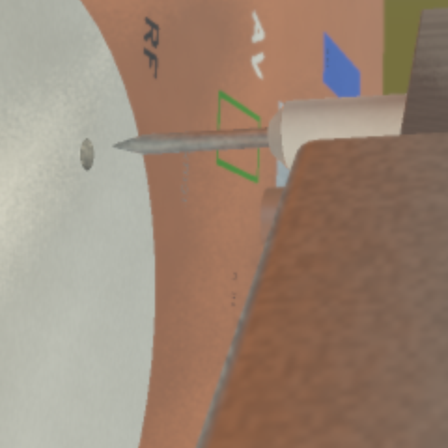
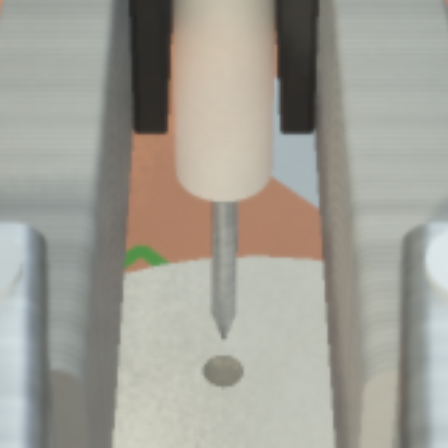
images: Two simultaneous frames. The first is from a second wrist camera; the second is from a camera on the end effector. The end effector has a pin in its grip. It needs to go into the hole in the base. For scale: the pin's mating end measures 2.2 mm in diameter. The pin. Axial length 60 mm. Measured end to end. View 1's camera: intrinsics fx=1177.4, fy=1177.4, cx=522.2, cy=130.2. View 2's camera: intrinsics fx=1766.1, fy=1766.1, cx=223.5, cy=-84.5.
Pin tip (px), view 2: [223, 338]
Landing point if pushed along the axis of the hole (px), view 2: [223, 356]
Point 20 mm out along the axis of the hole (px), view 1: [269, 151]
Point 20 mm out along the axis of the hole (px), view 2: [227, 205]

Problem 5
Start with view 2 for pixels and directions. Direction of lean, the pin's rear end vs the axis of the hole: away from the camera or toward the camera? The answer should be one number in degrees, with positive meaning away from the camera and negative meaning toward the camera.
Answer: 2
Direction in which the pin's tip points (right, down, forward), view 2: [0.00, 0.83, 0.56]
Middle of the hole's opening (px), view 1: [87, 154]
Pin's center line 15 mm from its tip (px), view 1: [249, 138]
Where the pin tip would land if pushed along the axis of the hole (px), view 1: [92, 146]
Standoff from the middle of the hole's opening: 2 mm

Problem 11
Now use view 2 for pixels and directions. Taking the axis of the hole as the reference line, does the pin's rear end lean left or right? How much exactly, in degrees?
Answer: 1° left

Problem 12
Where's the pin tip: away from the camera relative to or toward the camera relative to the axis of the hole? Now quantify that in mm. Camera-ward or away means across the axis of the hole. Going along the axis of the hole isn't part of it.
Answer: 2 mm away

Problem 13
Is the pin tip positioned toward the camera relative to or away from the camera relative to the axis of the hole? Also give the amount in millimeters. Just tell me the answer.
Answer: 2 mm away
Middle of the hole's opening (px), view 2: [223, 370]
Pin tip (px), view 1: [113, 146]
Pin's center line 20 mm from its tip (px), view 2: [223, 163]
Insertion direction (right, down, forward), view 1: [-1.00, 0.02, 0.06]
